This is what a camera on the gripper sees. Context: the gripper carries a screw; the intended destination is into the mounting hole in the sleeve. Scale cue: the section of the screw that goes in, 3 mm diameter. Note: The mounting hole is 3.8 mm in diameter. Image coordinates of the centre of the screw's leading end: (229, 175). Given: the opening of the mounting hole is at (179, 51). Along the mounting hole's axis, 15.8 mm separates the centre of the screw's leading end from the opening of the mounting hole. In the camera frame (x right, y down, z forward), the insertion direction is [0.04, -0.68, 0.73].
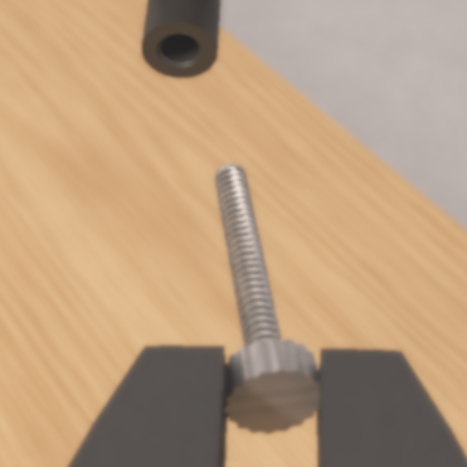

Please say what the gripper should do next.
Tilt the screw's tail end 9.0 deg left and 8.8 deg to the far side, pivoting on its leading end. Move the screw 5.6 mm left. Then guide it straight in.
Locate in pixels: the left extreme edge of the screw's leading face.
(213, 175)
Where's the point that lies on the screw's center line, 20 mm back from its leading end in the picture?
(264, 352)
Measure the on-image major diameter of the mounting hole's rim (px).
38 px
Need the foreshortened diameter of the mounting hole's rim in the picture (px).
28 px
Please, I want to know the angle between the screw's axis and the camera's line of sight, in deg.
42.2 deg
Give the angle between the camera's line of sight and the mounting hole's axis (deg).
43.7 deg
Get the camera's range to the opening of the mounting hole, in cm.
11.1 cm
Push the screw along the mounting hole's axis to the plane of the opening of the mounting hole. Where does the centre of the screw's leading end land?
(235, 52)
